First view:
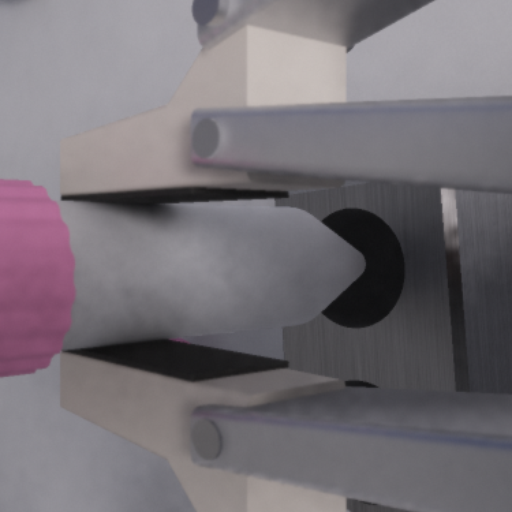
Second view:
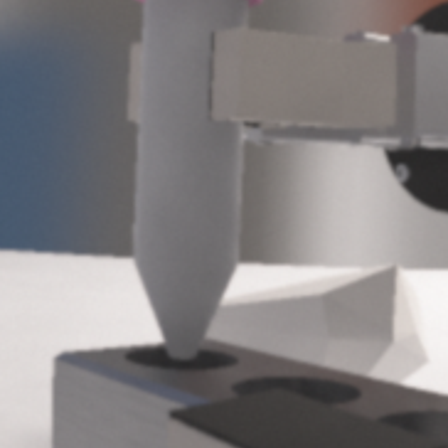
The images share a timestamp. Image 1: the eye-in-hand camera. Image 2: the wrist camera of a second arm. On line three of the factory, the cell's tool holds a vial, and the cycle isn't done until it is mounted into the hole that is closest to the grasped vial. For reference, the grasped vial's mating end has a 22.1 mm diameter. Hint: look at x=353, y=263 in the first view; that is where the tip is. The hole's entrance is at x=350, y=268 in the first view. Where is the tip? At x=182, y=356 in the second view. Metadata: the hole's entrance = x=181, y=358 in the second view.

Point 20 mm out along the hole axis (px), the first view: x=284, y=270
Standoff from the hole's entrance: 0.1 mm
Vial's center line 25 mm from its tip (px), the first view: x=268, y=266

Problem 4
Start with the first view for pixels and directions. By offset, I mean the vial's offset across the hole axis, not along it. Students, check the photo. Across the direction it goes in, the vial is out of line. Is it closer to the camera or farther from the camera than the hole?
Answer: Closer

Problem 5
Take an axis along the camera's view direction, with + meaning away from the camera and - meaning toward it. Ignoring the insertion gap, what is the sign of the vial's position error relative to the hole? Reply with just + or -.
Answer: -
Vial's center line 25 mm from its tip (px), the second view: x=186, y=240

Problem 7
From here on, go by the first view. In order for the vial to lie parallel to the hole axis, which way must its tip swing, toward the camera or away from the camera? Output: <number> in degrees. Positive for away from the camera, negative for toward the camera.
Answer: 0.0
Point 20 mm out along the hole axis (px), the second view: x=184, y=264
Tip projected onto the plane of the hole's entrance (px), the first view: x=354, y=263
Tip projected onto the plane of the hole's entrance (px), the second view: x=182, y=357
